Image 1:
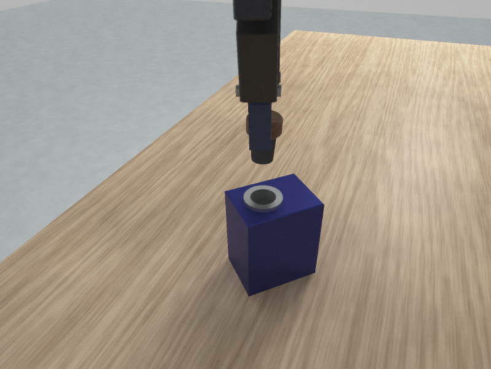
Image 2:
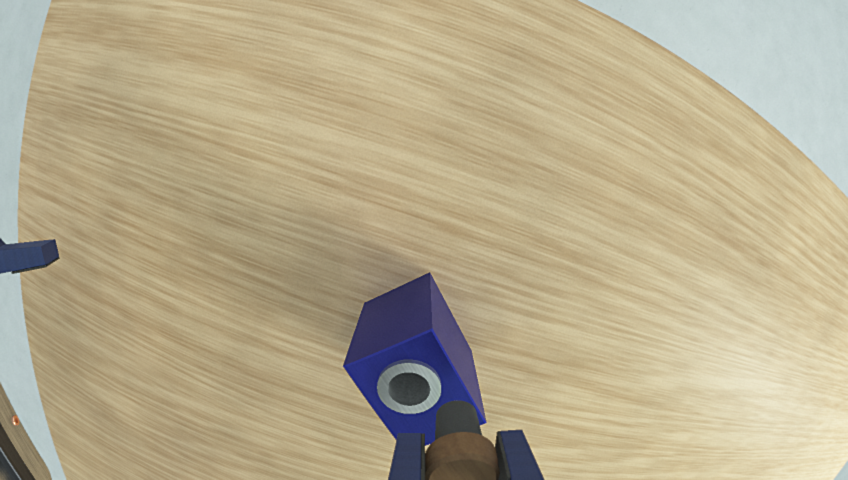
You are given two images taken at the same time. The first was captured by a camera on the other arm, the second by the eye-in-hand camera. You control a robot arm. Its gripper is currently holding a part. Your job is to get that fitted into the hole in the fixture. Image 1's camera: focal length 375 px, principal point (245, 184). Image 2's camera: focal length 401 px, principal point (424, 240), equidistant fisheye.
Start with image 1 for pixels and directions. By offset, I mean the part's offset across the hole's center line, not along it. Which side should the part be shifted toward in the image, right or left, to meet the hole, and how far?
Right, 0.8 mm
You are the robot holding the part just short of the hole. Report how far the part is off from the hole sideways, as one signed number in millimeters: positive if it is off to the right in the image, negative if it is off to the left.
-0.8 mm
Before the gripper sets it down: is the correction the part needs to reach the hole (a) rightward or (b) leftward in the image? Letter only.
a
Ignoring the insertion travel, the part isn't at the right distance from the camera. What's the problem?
It's too far from the camera.
